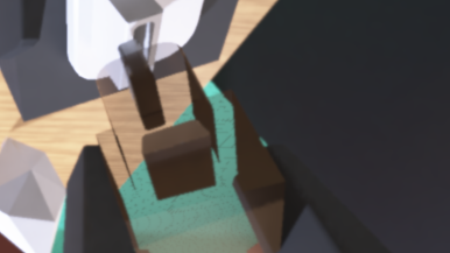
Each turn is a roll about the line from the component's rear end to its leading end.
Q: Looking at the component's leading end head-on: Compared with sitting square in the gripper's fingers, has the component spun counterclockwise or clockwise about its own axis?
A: Clockwise
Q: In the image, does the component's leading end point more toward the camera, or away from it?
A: Away
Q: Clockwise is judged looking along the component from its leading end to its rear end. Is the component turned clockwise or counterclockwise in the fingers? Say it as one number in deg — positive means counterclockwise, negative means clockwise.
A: -31
